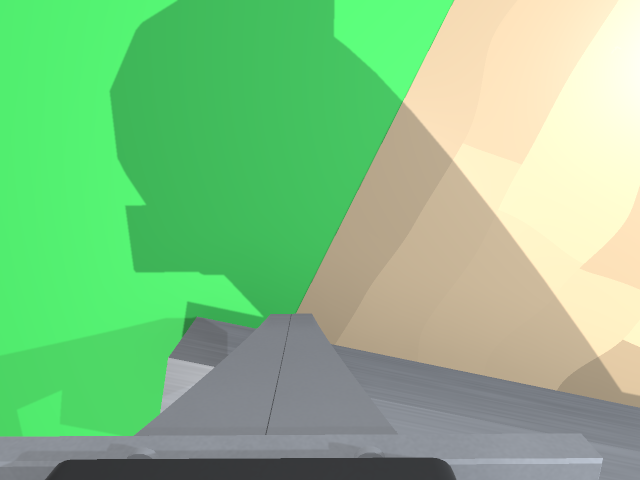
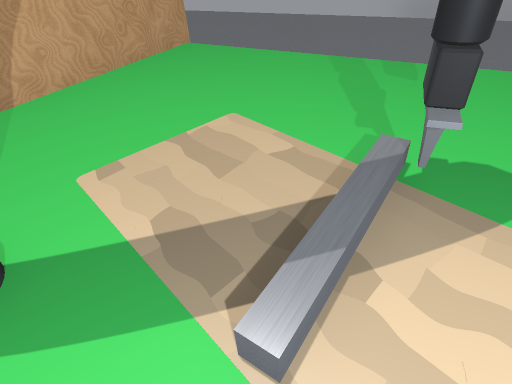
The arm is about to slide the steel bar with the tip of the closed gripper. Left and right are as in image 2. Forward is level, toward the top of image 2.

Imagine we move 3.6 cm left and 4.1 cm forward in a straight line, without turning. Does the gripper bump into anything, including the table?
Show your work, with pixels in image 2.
Path of the gripper's tip: (421, 164) to (373, 146)
Height above the table: 2.6 cm to 2.6 cm
After 1.6 cm, a finger hits the steel bar at (404, 151).
Answer: Yes.
